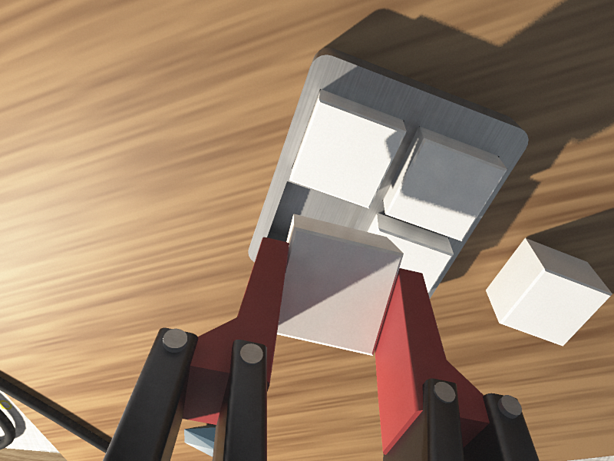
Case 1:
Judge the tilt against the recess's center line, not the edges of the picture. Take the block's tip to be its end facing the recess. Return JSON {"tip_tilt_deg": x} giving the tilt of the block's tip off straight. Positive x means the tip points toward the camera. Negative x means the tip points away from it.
{"tip_tilt_deg": -20}
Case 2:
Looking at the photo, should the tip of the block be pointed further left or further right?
It should be pointed further right.
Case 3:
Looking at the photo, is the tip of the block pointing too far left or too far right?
It's pointing too far left.
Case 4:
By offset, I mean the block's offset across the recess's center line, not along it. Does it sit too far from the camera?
No.
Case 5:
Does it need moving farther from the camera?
Yes.
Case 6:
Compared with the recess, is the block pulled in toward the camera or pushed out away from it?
Pulled in
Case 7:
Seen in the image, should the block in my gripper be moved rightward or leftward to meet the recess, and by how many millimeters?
Leftward, 7.4 mm
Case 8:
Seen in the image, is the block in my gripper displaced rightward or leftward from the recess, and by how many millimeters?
Rightward, 7.4 mm
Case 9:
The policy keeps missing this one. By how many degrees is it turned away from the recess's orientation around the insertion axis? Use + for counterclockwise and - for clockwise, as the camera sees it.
5°
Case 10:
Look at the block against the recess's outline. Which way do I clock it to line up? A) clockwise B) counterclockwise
A
